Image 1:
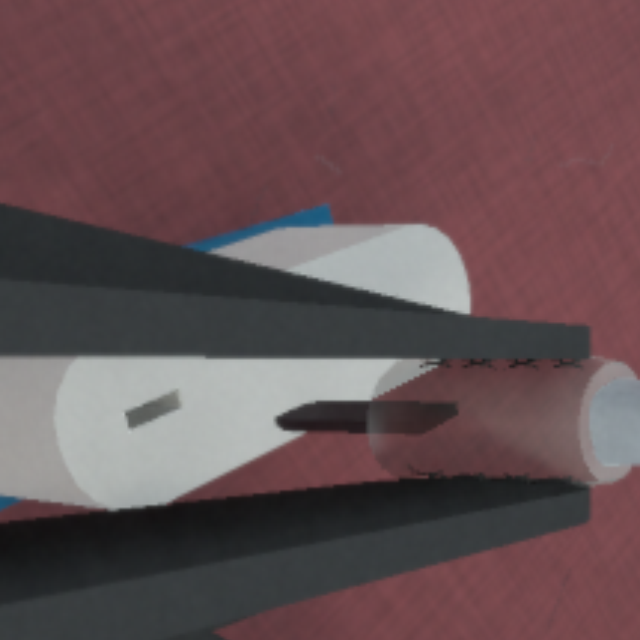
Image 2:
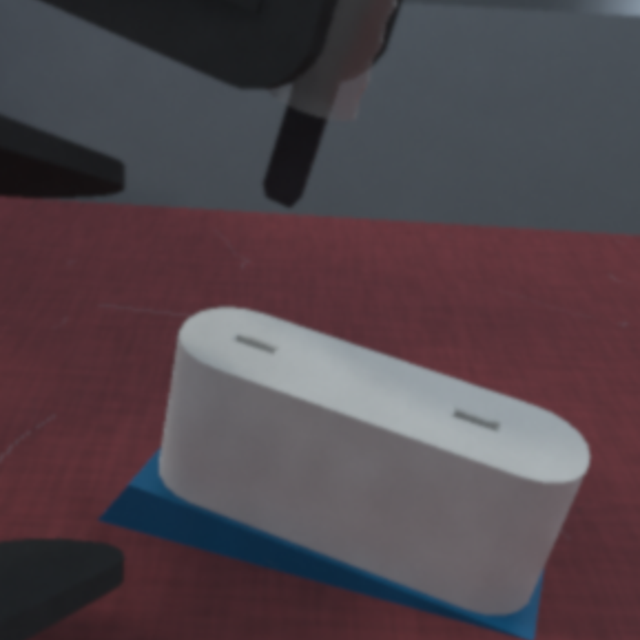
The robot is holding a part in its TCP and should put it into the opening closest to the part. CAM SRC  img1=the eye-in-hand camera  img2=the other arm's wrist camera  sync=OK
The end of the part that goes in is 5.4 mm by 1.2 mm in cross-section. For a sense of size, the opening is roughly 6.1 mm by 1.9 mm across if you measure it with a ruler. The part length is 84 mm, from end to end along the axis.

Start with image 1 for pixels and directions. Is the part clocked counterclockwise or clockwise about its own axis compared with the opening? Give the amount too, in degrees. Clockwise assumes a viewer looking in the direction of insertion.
2.4 degrees clockwise
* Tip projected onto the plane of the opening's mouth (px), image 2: [251, 338]
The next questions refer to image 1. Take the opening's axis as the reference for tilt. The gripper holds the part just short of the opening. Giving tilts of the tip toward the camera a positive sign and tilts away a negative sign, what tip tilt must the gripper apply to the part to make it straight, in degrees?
-6.0°
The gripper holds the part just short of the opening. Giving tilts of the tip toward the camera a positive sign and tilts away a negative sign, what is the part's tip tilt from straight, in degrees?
+6.0°
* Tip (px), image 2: [278, 202]
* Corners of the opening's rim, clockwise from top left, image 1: [126, 412], [177, 390], [183, 407], [132, 430]
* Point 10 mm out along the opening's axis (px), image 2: [267, 281]
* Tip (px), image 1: [288, 415]
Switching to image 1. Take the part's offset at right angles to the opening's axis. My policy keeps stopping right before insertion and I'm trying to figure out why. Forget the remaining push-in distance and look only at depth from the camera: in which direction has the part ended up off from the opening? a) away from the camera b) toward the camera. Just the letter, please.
b
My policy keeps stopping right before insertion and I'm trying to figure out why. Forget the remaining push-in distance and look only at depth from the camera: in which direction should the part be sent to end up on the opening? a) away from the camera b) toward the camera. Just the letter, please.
a
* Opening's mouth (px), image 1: [155, 410]
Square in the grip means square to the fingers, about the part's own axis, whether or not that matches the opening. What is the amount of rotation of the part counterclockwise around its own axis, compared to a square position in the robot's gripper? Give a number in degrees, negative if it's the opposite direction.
17.7
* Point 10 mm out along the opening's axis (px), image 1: [220, 414]
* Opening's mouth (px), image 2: [255, 343]
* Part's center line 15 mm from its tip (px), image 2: [312, 95]
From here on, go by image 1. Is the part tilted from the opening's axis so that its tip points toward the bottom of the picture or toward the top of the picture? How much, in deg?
2.3 degrees down
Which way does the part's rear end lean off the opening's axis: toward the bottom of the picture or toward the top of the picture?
Up
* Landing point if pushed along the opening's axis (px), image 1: [144, 404]
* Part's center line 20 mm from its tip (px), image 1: [464, 418]
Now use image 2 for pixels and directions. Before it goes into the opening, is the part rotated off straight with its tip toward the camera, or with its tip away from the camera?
It's rotated with its tip away from the camera.
